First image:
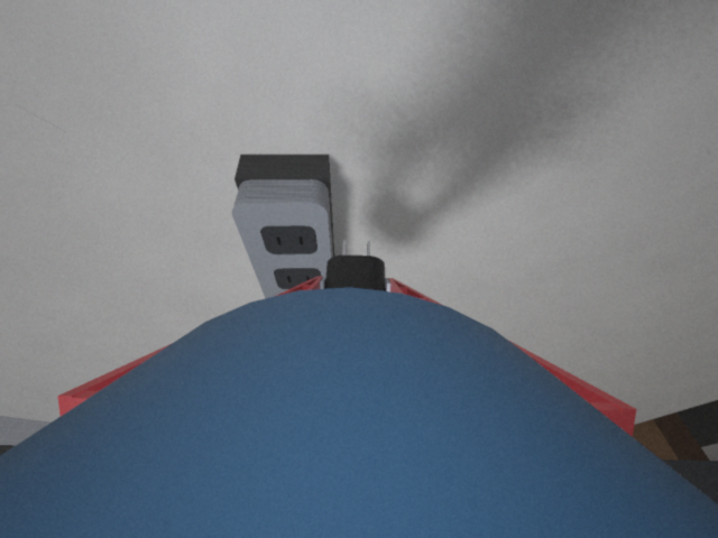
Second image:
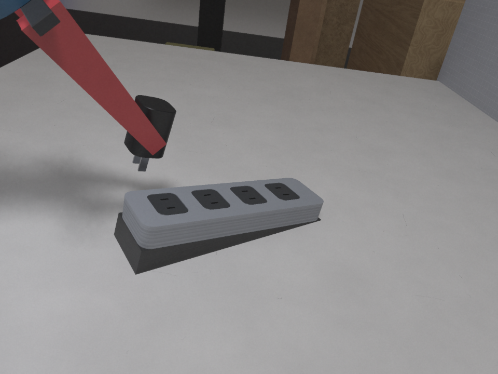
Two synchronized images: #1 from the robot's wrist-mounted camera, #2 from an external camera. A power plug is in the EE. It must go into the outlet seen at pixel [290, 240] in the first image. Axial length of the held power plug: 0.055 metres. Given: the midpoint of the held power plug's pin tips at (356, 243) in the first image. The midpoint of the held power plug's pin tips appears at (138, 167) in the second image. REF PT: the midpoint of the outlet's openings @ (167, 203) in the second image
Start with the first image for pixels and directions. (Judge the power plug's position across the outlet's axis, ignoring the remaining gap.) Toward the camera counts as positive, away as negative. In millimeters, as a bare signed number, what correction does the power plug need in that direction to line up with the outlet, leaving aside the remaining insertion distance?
-15
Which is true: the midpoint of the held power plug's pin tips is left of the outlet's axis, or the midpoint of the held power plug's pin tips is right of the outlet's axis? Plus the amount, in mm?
37 mm right
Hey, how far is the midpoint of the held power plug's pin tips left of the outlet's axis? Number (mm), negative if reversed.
-37
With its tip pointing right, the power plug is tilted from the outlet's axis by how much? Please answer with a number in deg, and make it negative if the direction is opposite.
2
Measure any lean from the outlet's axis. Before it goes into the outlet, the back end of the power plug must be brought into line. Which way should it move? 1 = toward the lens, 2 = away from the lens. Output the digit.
1
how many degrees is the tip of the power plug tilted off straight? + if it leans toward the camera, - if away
+7°
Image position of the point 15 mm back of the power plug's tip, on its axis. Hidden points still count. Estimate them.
(355, 267)
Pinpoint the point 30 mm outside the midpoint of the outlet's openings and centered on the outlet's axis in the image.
(284, 283)
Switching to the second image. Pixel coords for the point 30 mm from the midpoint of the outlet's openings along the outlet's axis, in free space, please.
(173, 168)
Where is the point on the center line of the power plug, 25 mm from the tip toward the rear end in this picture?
(146, 139)
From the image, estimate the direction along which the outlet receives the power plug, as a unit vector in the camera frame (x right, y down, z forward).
[-0.23, 0.87, 0.44]
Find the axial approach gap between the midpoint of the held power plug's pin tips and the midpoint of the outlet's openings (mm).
12
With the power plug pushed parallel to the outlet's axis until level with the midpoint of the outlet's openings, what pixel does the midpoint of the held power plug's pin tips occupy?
(137, 180)
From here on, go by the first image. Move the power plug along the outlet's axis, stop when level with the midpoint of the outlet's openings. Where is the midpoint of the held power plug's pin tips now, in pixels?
(356, 227)
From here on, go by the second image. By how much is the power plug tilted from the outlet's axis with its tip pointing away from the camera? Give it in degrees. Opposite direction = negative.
0
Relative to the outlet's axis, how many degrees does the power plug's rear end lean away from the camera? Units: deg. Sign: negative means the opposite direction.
0
